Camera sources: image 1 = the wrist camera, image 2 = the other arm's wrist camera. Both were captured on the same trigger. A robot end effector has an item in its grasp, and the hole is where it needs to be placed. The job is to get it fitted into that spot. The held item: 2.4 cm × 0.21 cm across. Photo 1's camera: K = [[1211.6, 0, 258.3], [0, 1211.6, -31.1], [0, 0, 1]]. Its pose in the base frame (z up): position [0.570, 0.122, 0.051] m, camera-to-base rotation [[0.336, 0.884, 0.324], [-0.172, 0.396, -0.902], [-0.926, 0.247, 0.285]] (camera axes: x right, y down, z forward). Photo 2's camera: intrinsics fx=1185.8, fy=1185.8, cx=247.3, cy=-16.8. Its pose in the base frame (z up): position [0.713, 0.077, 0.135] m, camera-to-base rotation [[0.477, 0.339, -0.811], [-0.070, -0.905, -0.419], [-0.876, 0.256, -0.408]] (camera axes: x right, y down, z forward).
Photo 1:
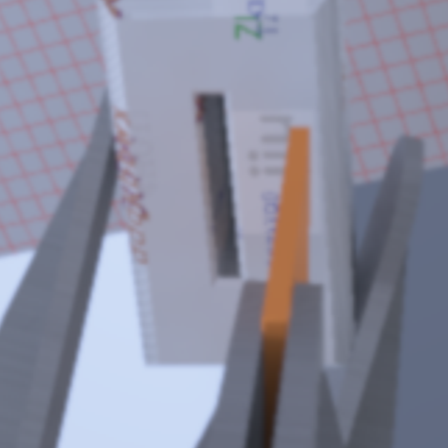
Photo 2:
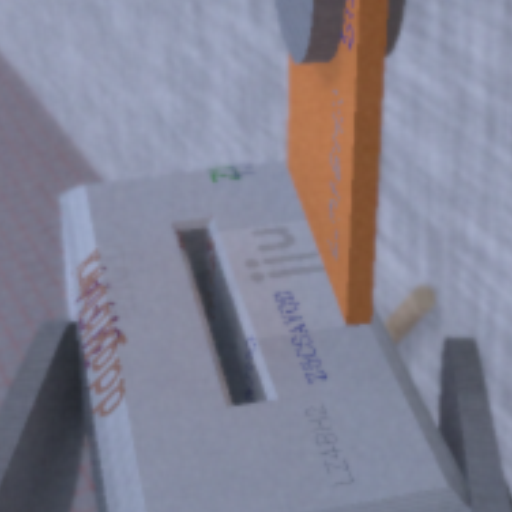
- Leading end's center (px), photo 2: [325, 238]
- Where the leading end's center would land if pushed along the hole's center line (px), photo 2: [323, 289]
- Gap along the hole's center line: 5.4 mm
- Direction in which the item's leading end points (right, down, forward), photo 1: [0.10, -0.37, 0.92]
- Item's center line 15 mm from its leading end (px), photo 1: [290, 308]
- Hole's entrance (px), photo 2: [219, 301]
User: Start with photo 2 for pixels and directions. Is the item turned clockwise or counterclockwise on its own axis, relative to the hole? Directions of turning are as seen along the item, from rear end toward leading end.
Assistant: Clockwise
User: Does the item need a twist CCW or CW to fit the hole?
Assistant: It needs a 4° twist CCW.
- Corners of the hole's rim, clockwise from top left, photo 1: [198, 96], [223, 95], [240, 281], [217, 281]
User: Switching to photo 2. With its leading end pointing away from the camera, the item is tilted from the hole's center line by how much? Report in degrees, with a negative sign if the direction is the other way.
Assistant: 0
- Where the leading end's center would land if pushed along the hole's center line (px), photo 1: [303, 194]
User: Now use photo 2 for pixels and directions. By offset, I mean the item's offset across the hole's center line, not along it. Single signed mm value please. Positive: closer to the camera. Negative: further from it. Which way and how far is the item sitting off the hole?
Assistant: -1.9
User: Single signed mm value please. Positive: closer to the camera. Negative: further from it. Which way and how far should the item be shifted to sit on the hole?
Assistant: 1.9
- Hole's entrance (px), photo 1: [220, 191]
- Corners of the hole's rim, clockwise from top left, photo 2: [179, 225], [207, 221], [268, 394], [233, 400]
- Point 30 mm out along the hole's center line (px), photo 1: [178, 370]
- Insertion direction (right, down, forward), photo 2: [0.00, 0.92, 0.39]
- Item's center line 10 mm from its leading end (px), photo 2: [328, 139]
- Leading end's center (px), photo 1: [300, 221]
